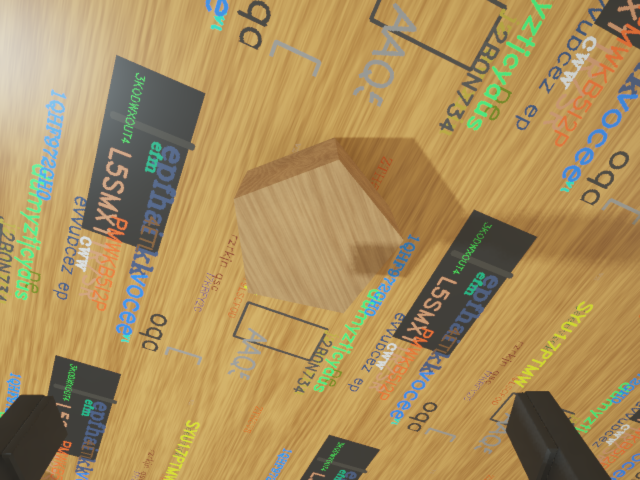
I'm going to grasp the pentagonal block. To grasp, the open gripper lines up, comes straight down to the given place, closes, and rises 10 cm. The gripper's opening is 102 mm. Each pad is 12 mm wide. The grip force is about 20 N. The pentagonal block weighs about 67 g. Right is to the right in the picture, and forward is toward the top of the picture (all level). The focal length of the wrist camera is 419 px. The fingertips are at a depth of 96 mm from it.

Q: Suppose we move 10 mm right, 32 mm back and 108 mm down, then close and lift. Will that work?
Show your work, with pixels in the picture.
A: Open fingertips: (218, 281) and (425, 280)
Their height above the table: 10 mm
Way in: clear.
The fingers overlap it by 26 mm from their tips.
They meet a corner or a slope.
That's too steep for friction to hold.
Answer: No

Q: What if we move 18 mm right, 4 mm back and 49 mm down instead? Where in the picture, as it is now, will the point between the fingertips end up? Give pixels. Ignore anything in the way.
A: (348, 302)

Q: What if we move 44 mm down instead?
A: (295, 301)

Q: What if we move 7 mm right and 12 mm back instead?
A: (316, 448)
